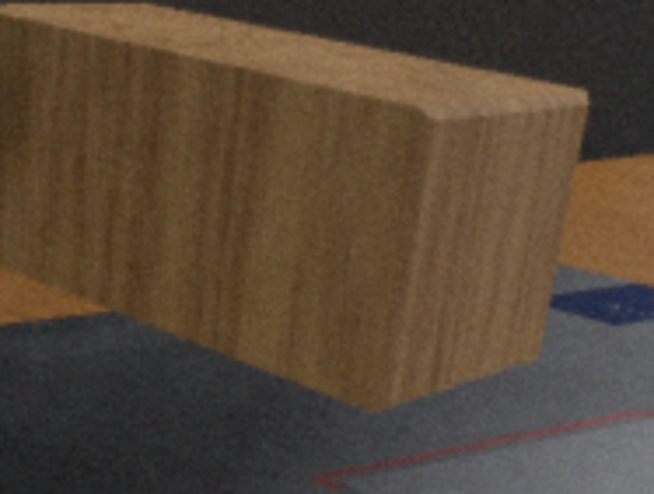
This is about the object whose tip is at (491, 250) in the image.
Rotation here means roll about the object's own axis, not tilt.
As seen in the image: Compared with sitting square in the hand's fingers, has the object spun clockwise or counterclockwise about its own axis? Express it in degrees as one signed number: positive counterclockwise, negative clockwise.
14
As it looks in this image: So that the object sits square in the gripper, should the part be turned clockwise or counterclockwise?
clockwise
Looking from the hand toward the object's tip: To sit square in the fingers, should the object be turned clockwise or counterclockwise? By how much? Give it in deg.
counterclockwise, 14°
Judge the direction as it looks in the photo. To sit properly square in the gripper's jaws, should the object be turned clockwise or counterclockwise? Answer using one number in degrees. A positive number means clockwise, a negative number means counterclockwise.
14
